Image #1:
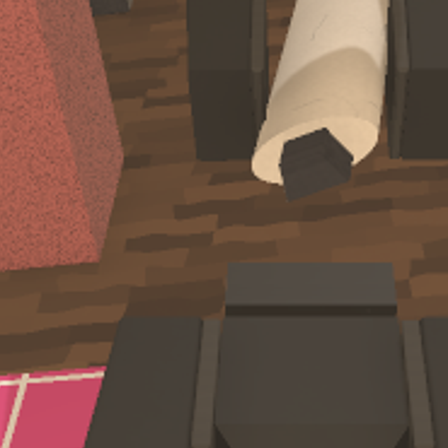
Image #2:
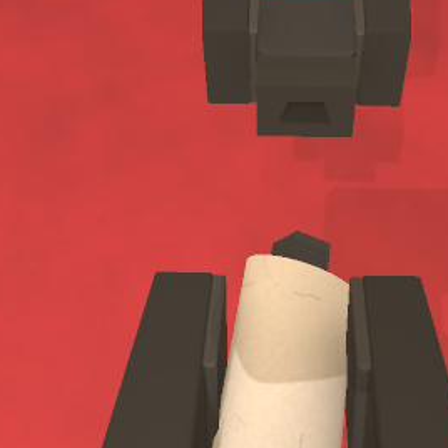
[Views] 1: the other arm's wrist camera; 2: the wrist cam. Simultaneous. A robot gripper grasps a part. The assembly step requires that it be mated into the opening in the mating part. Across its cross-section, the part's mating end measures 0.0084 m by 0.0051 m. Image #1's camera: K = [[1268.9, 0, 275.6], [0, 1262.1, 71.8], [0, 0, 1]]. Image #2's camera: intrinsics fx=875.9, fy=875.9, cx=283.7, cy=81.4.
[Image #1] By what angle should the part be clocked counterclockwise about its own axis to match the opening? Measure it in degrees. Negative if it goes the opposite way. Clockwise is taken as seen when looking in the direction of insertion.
26.1

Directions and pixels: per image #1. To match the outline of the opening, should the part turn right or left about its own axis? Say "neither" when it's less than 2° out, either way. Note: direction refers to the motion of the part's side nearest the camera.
right

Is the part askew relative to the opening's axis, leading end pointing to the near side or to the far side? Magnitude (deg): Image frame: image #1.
far side, 0.4°

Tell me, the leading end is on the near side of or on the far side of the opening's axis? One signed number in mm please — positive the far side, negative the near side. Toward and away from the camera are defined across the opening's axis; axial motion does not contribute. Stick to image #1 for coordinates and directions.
-0.1

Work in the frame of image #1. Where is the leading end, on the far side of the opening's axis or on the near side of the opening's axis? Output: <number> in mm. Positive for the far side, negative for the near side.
-0.1

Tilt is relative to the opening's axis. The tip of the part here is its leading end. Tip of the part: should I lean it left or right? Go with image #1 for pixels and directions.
Right.
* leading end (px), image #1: x=308, y=176
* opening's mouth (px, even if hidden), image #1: x=310, y=313
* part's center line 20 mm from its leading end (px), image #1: x=325, y=93
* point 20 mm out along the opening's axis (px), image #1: x=308, y=201
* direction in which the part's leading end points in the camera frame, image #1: [-0.13, 0.48, -0.86]
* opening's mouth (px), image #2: x=305, y=112
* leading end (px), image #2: x=305, y=244
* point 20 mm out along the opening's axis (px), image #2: x=305, y=214
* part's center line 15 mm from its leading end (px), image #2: x=293, y=338
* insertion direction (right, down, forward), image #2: [0.01, -0.75, 0.67]
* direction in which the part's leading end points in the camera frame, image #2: [0.13, -0.73, 0.67]
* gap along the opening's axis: 25.2 mm
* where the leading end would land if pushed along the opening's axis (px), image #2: x=305, y=112
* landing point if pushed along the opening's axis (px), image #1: x=310, y=312

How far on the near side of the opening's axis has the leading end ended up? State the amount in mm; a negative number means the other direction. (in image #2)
0.1
